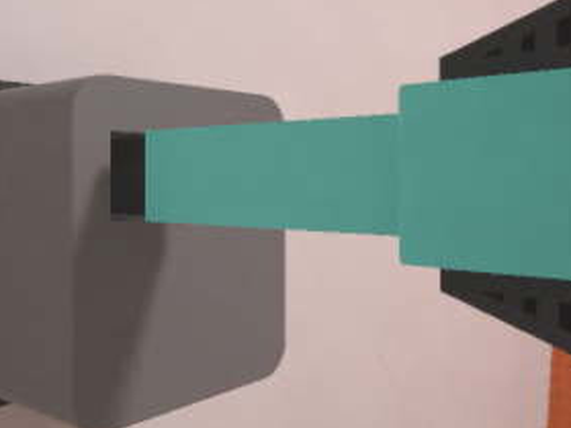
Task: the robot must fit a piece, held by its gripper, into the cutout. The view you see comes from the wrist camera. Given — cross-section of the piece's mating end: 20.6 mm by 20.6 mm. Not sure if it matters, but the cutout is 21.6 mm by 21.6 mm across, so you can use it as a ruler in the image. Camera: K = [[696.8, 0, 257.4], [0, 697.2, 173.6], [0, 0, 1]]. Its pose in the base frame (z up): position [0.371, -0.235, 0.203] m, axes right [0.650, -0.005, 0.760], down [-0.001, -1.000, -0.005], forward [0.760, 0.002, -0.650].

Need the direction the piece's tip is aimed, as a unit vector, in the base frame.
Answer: [0.00, 0.00, -1.00]
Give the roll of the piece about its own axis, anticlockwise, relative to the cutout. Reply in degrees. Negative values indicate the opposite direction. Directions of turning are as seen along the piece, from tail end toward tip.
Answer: 0
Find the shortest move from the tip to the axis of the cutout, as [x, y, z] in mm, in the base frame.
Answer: [0.0, 0.0, 0.0]
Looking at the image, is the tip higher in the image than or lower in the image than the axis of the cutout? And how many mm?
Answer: 0 mm
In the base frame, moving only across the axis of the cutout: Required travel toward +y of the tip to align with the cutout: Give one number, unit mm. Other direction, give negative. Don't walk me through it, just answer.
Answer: 0
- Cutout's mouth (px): [145, 176]
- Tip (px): [178, 175]
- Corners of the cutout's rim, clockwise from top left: [110, 131], [177, 134], [177, 217], [111, 221]
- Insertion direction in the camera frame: [-0.76, 0.01, 0.65]
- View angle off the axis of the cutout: 40°
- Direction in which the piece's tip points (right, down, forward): [-0.76, 0.00, 0.65]
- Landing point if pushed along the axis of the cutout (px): [145, 175]
